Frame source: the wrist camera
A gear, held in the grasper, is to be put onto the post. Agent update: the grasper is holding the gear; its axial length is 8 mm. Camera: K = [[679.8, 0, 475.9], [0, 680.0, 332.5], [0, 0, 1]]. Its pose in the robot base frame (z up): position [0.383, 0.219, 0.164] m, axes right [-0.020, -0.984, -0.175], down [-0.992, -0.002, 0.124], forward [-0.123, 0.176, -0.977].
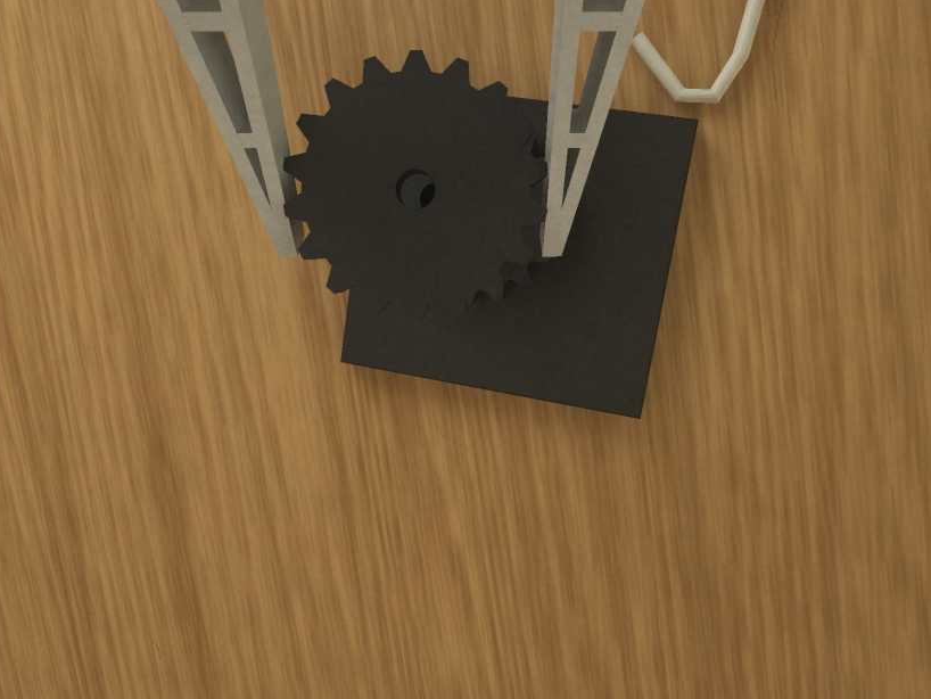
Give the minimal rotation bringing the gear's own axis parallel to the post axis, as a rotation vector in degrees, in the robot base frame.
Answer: [-10, 0, 0]
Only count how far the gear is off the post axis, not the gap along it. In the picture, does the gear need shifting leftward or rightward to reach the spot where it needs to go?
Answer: It needs shifting rightward.
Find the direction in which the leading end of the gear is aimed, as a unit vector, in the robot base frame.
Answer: [-0.01, 0.17, -0.98]
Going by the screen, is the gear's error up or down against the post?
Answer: The error is up on the screen.
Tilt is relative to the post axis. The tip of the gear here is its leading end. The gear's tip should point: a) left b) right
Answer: b
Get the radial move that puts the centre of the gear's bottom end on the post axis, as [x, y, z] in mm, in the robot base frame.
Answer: [-0.8, -1.6, 0.0]
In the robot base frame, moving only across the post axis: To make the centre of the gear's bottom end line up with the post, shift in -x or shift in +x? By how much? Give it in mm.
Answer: -x, 0.8 mm
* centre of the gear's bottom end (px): (419, 193)
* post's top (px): (436, 199)
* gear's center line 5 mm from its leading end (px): (416, 190)
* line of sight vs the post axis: 14 deg
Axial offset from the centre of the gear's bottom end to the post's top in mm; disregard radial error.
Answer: Hard to tell when looking along the axis: about 0 to 12 mm. A look from the side would settle it.
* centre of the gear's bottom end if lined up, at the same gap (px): (427, 197)
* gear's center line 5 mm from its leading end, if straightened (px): (412, 191)
